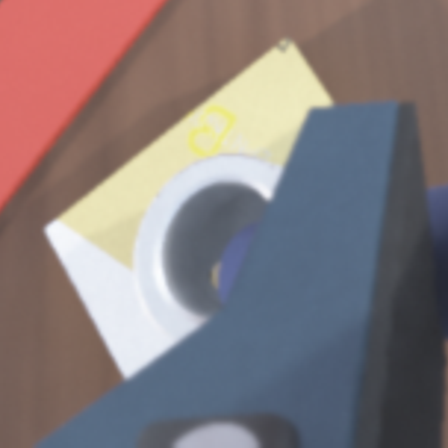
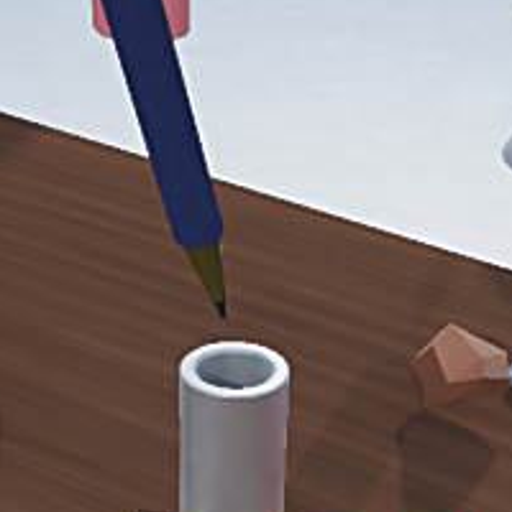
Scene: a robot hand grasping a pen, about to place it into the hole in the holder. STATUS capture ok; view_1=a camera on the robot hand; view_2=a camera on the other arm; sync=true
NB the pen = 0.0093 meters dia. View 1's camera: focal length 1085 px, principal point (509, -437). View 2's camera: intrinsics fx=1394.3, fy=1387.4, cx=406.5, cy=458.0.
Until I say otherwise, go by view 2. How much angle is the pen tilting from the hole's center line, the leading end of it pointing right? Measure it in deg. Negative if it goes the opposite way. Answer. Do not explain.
12

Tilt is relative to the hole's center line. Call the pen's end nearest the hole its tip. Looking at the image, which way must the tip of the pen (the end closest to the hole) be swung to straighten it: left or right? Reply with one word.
left

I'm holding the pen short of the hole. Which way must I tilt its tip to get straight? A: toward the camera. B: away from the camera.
A

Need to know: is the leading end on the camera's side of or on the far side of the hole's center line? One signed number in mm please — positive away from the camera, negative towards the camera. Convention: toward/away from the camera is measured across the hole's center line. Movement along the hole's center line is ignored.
1.9

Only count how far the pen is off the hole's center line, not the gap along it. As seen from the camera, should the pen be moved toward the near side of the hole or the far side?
near
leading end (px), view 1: (212, 275)
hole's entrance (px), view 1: (221, 247)
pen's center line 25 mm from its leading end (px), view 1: (273, 271)
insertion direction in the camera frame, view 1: [-0.14, 0.54, 0.83]
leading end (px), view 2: (223, 317)
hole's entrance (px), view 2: (234, 367)
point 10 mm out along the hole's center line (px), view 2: (235, 322)
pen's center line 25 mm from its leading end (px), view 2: (194, 215)
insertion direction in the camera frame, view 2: [-0.08, 0.83, 0.55]
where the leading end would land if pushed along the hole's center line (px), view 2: (223, 362)
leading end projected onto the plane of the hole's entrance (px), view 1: (219, 274)
